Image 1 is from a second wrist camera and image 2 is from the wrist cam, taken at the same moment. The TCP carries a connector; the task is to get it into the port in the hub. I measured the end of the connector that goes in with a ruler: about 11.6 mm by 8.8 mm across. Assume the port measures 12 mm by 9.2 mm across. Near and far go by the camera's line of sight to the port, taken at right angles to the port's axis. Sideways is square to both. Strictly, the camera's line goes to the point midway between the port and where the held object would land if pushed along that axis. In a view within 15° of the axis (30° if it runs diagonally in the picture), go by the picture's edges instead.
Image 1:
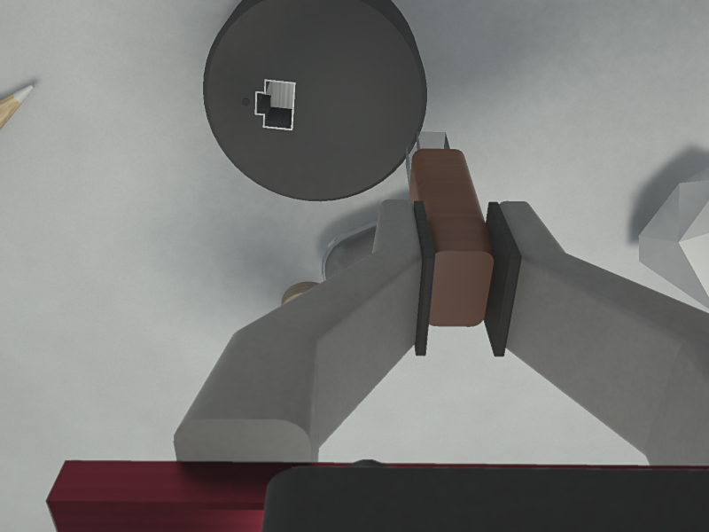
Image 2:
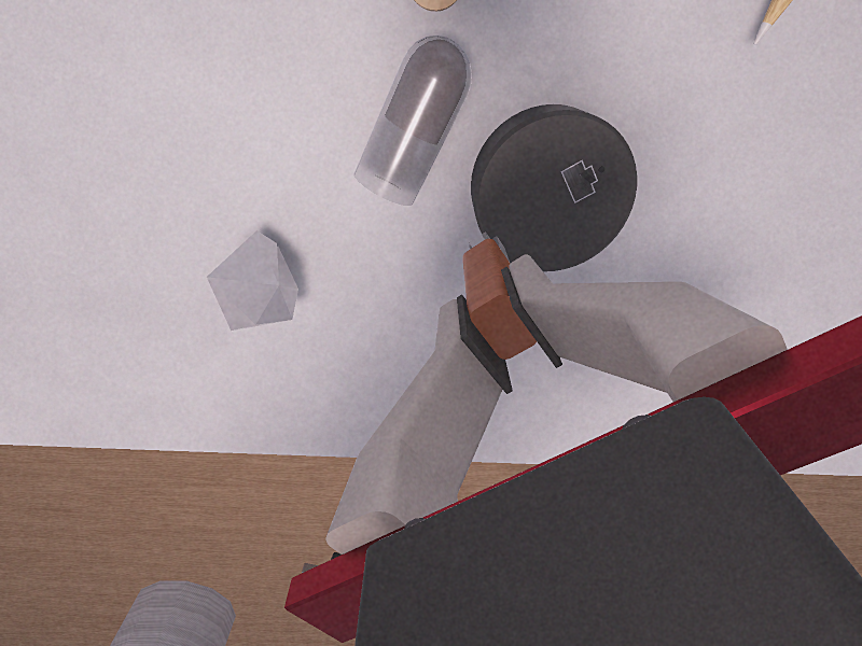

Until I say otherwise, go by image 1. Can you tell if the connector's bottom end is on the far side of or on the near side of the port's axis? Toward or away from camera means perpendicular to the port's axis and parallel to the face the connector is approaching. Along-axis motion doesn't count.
far side
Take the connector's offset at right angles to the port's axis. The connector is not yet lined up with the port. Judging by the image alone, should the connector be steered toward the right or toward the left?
Toward the left
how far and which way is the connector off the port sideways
37 mm right
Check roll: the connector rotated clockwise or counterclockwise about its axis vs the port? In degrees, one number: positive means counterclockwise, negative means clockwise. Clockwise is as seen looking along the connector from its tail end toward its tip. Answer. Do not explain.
5.3
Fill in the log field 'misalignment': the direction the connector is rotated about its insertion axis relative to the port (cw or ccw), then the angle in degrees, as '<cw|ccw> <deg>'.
ccw 5.3
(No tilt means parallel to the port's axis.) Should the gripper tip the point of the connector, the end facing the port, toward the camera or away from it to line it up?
Away from it
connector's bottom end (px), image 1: (429, 154)
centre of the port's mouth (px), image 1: (278, 105)
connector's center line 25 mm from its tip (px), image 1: (440, 206)
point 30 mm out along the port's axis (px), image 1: (265, 151)
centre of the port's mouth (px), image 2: (578, 182)
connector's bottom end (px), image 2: (486, 250)
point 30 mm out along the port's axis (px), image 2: (605, 206)
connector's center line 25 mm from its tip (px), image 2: (493, 280)
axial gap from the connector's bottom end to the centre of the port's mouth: 19 mm
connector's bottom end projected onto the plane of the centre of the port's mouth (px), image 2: (481, 231)
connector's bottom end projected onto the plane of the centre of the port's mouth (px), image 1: (421, 124)
